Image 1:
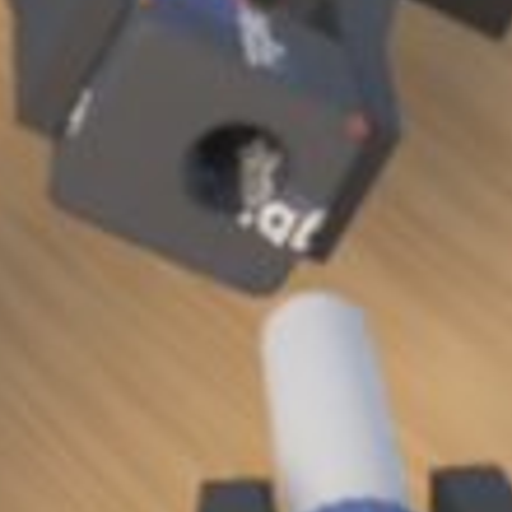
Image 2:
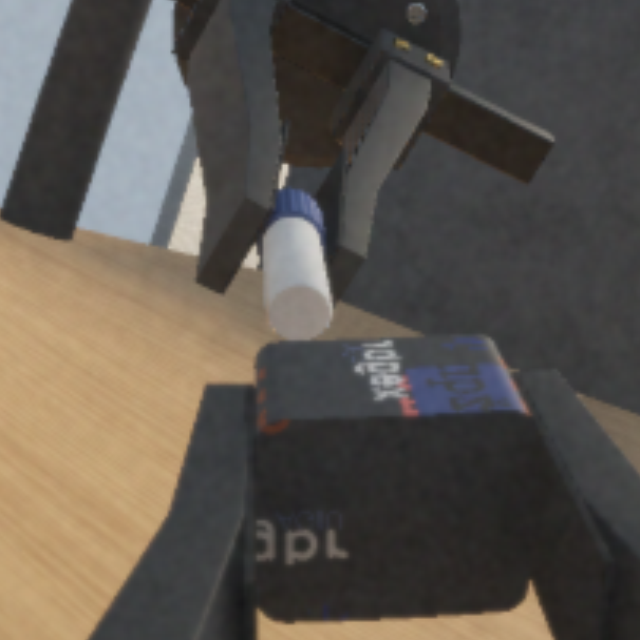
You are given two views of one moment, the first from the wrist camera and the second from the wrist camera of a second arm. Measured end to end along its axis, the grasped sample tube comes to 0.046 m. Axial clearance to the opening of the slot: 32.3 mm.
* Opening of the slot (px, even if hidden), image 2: (348, 425)
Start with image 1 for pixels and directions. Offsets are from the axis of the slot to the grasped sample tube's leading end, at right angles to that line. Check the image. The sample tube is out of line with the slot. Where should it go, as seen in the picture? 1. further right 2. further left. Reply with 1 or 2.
2
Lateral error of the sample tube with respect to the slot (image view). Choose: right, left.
Right
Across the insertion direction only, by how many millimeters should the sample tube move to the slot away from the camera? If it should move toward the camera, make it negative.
-0.9 mm
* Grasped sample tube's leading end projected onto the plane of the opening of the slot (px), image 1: (285, 175)
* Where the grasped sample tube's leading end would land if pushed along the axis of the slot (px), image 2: (309, 410)
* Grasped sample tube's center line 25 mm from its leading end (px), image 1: (345, 502)
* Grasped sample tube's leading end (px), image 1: (313, 335)
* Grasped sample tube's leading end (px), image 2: (299, 313)
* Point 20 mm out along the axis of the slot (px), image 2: (337, 359)
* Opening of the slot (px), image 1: (238, 174)
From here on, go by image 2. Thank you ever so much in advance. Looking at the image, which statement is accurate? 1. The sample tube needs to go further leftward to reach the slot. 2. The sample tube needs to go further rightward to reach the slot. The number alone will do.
2
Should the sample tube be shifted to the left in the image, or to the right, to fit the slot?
It should be shifted to the right.
